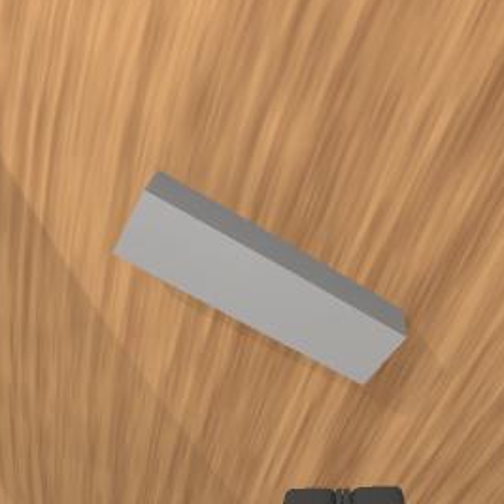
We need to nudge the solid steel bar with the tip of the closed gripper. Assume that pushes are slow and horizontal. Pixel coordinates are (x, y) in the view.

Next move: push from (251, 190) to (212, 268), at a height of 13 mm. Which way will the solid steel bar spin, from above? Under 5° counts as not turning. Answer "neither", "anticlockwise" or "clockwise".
anticlockwise

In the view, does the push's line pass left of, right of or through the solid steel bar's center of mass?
Left of it

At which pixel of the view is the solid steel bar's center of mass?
(264, 282)

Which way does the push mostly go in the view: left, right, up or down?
down
